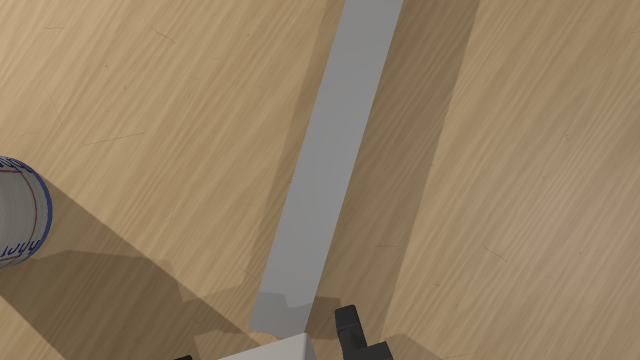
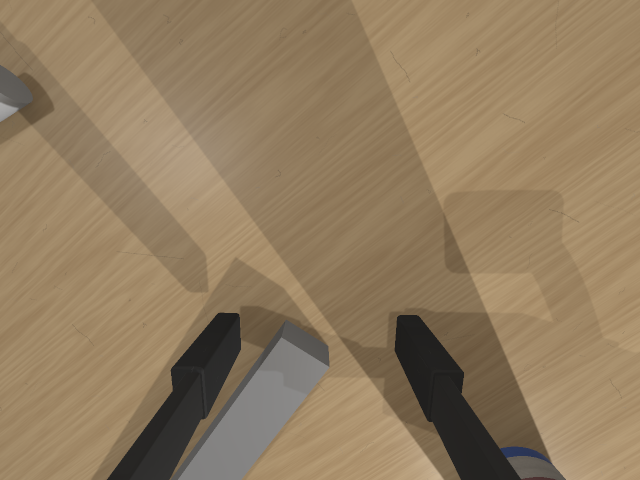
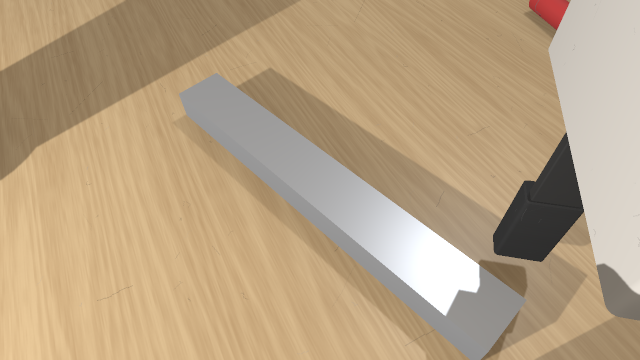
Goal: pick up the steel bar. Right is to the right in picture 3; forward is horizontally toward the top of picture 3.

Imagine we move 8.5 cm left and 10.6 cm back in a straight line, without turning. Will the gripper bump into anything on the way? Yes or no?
Yes
